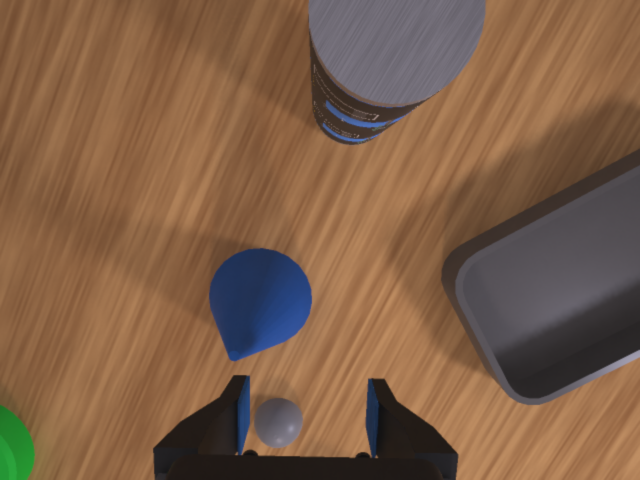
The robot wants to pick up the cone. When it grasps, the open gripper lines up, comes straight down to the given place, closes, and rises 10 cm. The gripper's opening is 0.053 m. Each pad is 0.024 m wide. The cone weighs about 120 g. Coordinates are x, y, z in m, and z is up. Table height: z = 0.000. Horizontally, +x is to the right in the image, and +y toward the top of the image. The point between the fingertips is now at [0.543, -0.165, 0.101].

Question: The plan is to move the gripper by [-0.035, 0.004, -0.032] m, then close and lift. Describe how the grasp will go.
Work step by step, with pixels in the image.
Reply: Open fingertips: [195, 356] and [293, 359]
Their height above the table: 0.069 m
Way in: clear.
The fingers overlap it by 0.017 m from their tips.
Width at the pads: 0.018 m
Once gripped, the pads press on it about 20° from head-on.
Weight: about 120 g
Center of mass: [255, 310], 0.003 m horizontally from the middle of where it's gripped
The pads can hold that.
Answer: It's held firmly, and lifts cleanly.

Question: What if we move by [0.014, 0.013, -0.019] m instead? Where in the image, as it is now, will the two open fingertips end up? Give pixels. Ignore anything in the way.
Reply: [284, 352] and [390, 354]

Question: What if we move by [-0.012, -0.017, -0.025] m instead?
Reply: [236, 399] and [335, 401]
